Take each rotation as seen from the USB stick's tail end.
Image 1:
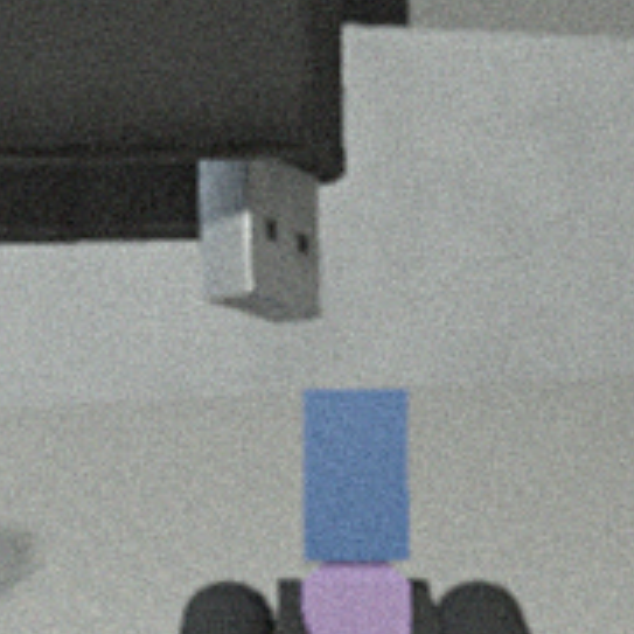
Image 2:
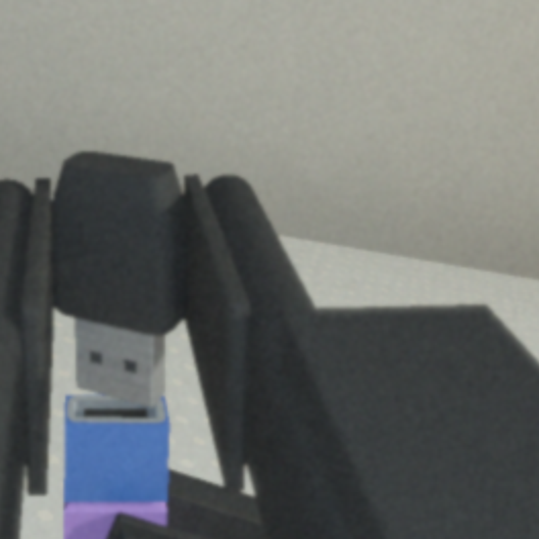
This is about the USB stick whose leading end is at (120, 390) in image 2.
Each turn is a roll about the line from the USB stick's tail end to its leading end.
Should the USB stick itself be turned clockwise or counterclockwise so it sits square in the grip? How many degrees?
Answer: Counterclockwise, 28 deg
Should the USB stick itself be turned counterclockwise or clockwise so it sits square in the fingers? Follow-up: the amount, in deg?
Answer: Counterclockwise, 28 deg
